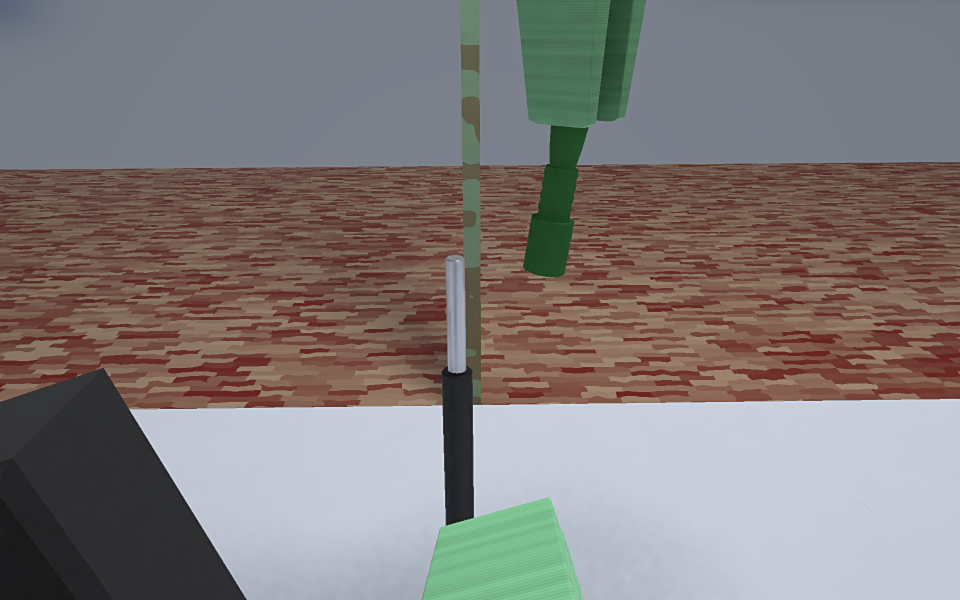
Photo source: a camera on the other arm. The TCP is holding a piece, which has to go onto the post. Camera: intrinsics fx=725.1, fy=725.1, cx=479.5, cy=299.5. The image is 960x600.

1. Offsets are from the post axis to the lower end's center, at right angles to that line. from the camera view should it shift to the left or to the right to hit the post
to the left
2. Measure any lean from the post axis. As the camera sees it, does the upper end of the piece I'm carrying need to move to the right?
No
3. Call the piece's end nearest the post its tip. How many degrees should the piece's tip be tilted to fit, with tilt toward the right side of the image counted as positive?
8°
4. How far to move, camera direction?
16 mm away from the camera.
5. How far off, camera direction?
16 mm too close to the camera.
